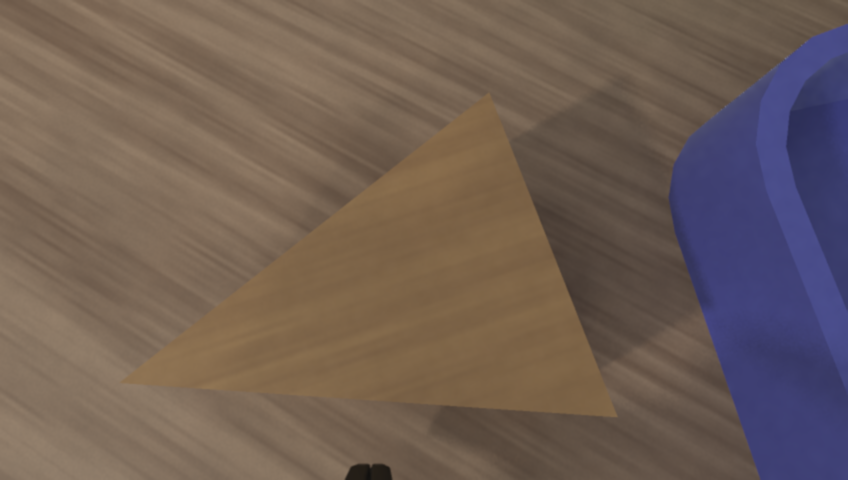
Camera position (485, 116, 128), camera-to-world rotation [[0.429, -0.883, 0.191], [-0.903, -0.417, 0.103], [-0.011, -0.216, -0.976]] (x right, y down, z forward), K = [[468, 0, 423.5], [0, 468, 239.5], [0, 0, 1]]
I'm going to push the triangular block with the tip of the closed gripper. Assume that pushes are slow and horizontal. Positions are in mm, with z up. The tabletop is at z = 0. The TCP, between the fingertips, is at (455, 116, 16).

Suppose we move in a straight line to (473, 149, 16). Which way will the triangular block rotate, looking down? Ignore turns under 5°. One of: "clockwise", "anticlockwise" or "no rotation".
clockwise
